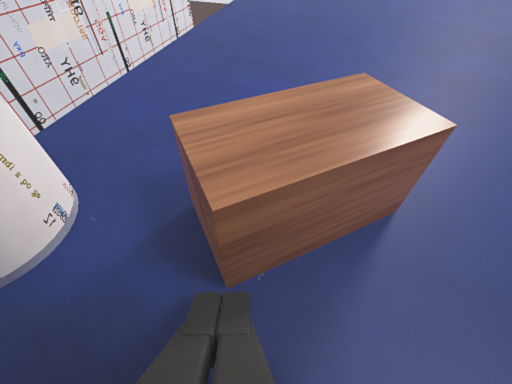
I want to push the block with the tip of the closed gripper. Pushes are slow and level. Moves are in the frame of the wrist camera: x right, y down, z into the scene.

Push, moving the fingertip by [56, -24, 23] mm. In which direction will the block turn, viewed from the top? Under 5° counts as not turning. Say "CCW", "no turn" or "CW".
no turn
